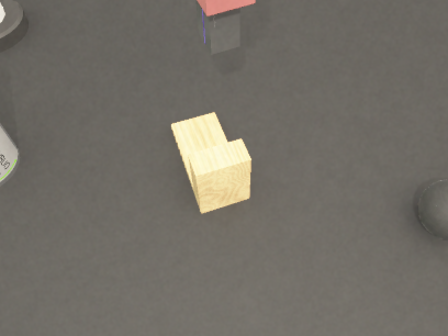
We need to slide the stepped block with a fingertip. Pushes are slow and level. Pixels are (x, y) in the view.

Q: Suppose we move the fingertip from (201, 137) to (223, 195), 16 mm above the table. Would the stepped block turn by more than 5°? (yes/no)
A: no
